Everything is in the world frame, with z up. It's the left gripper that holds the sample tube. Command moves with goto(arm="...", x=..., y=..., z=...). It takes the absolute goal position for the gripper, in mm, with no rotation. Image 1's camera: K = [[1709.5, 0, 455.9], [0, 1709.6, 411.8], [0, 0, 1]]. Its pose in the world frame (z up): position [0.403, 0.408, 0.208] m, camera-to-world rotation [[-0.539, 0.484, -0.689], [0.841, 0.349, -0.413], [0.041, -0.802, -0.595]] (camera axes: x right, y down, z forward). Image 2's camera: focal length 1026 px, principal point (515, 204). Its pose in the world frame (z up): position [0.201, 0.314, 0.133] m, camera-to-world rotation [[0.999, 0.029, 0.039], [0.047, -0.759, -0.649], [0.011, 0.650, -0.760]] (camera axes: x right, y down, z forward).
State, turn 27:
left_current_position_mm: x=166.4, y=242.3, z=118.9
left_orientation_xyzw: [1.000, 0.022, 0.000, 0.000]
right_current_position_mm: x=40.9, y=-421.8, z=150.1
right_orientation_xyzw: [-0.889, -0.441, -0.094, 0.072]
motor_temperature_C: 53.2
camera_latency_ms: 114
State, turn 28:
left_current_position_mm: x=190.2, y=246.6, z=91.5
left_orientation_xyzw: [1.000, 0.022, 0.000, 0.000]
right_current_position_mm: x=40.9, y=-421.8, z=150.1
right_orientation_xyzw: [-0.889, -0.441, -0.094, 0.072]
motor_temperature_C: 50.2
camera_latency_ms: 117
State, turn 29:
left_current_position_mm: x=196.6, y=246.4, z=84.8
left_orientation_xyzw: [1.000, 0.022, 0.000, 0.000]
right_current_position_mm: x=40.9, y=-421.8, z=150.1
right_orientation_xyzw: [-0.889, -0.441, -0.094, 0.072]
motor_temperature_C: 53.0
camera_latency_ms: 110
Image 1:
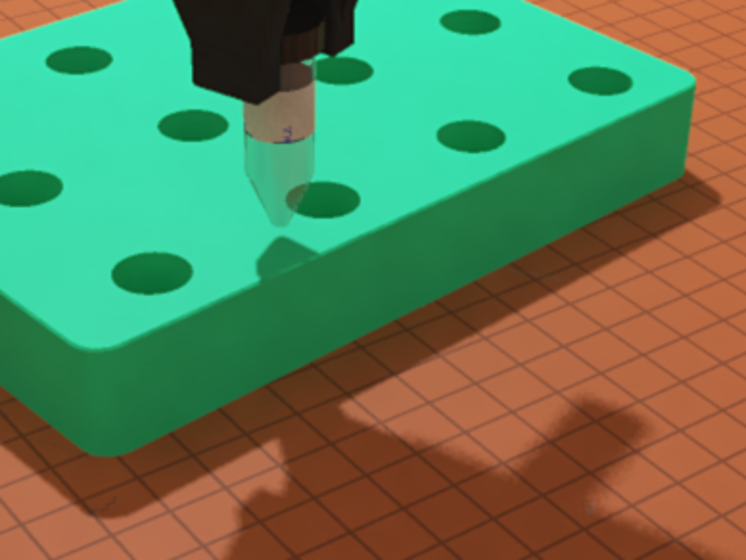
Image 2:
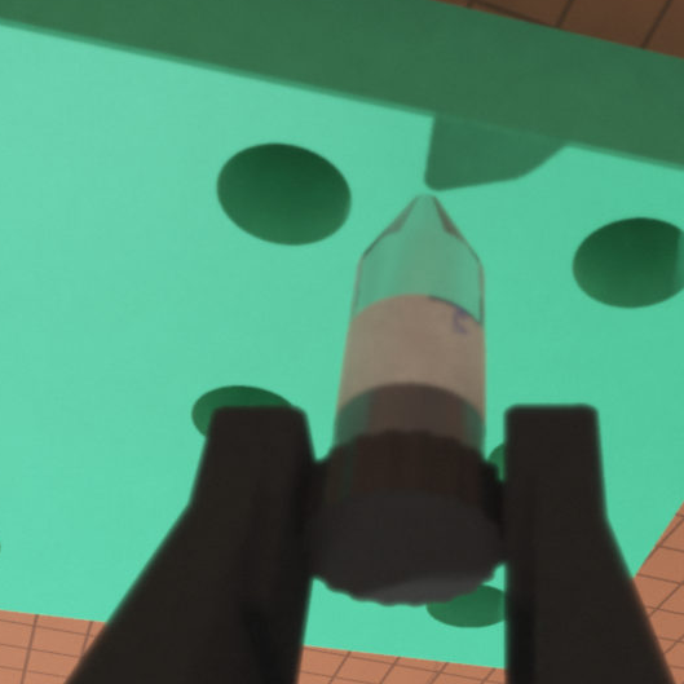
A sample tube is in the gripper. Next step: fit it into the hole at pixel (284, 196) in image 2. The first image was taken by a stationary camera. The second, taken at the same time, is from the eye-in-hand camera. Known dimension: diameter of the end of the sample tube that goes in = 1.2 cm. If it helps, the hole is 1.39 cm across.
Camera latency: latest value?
110 ms
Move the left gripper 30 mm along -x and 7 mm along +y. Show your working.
Now at x=196.6, y=246.4, z=84.8
Move by x=-30.0, y=7.0, z=0.0
x: 196.6 - 30.0 = 166.6
y: 246.4 + 7.0 = 253.4
z: 84.8 + 0.0 = 84.8
Answer: goto(arm="left", x=166.6, y=253.4, z=84.8)
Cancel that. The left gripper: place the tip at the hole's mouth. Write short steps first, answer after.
Now at x=196.6, y=246.4, z=84.8
Move by x=-14.7, y=-1.5, z=-2.5
x: 196.6 - 14.7 = 181.9
y: 246.4 - 1.5 = 244.9
z: 84.8 - 2.5 = 82.3
Answer: goto(arm="left", x=181.9, y=244.9, z=82.3)
